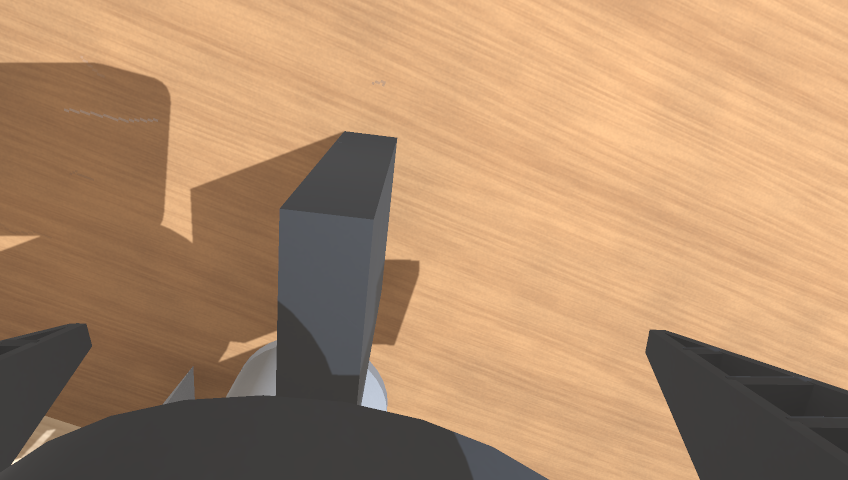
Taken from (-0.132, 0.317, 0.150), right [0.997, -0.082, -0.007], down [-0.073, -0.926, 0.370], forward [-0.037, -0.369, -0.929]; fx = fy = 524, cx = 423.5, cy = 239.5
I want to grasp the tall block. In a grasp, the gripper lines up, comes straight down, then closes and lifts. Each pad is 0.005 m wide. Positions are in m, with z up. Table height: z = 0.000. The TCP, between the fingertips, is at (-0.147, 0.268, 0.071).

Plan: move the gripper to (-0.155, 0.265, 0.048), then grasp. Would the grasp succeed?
Yes
